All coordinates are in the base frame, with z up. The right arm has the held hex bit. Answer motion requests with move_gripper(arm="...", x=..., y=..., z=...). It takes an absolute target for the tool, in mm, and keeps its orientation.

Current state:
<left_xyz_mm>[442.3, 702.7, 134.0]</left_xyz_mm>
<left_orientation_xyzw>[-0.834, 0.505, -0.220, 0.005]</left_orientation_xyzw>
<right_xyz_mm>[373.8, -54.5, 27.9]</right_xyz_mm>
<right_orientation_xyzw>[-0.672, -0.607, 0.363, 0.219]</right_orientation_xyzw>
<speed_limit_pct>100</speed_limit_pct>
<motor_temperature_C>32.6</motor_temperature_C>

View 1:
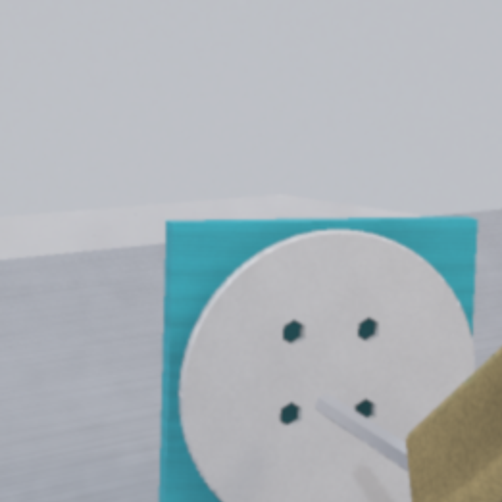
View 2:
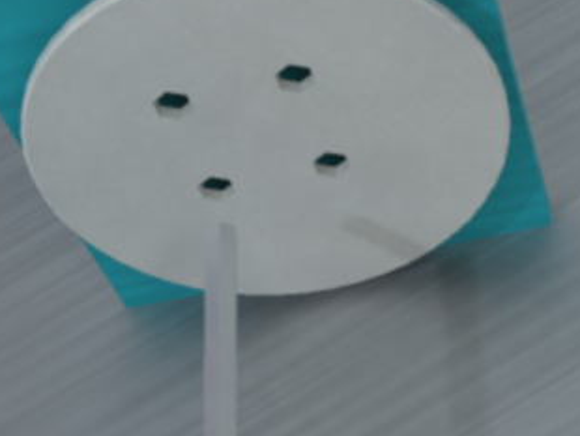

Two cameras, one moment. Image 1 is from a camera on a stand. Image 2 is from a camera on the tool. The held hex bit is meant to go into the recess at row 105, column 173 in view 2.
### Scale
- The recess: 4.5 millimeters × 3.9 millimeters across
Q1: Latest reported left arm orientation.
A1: [-0.834, 0.505, -0.220, 0.005]

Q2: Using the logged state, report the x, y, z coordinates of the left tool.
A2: [442.3, 702.7, 134.0]
